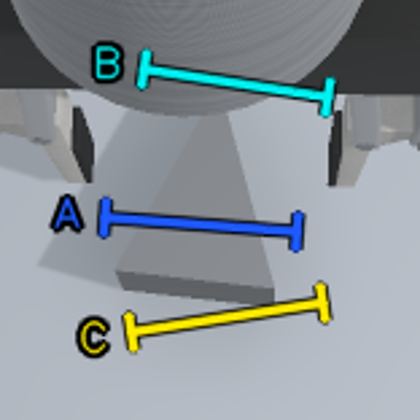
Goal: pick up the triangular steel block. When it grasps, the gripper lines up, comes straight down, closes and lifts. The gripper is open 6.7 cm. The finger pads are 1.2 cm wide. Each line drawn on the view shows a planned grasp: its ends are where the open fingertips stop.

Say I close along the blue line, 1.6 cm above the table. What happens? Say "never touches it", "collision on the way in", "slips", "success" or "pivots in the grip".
success
